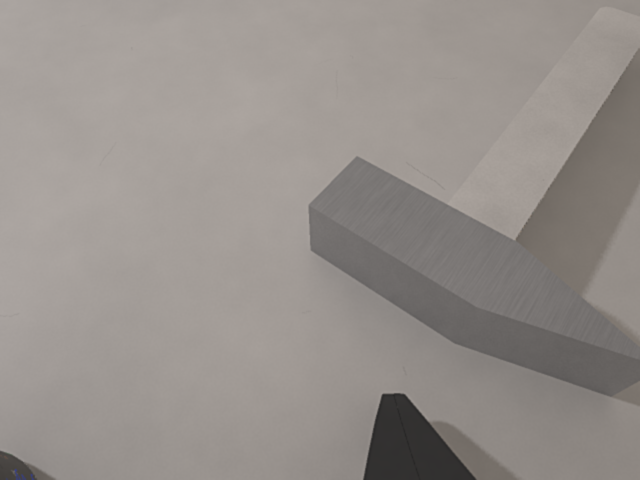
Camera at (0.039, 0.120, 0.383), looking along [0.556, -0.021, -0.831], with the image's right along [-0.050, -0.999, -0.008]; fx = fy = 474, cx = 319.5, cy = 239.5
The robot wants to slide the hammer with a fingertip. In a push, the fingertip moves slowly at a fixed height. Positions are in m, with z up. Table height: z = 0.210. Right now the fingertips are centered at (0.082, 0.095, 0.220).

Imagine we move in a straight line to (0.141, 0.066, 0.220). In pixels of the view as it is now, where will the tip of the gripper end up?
(443, 248)

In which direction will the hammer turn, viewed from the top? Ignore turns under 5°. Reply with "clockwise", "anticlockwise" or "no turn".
no turn

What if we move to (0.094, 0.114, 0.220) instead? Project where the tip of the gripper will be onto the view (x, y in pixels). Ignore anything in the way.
(332, 368)

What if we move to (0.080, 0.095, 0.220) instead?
(393, 407)

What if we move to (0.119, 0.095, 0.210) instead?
(376, 312)
